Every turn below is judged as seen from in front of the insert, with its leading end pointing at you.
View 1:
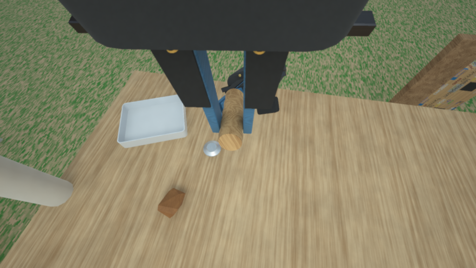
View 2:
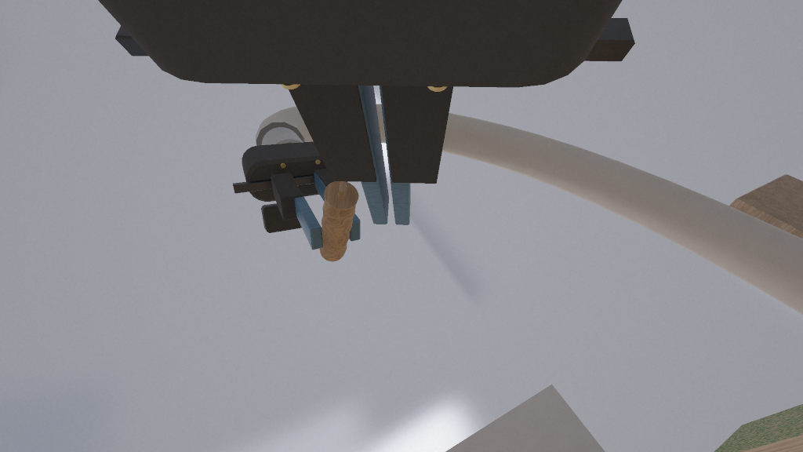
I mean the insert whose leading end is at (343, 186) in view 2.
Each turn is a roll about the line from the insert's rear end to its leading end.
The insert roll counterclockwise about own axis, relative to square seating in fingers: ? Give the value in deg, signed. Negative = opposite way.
-22
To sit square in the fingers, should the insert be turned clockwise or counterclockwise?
Counterclockwise
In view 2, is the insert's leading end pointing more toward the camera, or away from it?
Toward
